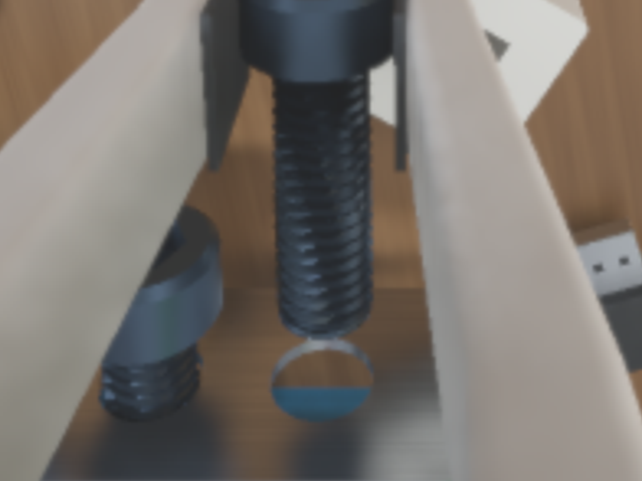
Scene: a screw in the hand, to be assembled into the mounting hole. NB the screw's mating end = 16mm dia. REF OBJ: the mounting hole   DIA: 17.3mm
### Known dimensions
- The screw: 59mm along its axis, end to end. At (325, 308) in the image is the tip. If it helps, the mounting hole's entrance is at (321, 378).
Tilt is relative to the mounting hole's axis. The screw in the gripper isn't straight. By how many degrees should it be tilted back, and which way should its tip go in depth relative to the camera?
2.2°, tip away from the camera

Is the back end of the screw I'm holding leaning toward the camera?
No.

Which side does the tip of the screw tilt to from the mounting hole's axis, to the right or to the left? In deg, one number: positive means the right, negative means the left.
-0.4

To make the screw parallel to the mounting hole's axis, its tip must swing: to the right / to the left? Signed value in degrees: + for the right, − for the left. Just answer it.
0.4

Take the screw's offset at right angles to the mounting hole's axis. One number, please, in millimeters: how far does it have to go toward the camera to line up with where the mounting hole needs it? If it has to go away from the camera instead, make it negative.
-1 mm

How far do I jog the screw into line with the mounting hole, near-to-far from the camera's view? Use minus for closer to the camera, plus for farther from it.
+1 mm

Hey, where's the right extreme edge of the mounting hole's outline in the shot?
(373, 373)

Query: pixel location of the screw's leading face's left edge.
(280, 312)

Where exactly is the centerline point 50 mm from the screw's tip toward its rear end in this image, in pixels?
(320, 22)

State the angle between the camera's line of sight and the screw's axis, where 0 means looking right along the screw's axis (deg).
51.7 degrees

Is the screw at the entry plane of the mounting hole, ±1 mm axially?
No

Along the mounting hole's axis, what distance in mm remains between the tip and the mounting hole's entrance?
14 mm

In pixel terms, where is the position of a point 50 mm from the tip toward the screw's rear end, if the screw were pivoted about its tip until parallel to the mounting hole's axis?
(318, 28)

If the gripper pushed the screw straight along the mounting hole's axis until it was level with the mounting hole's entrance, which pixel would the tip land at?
(327, 382)

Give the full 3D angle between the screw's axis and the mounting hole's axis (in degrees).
2.2 degrees
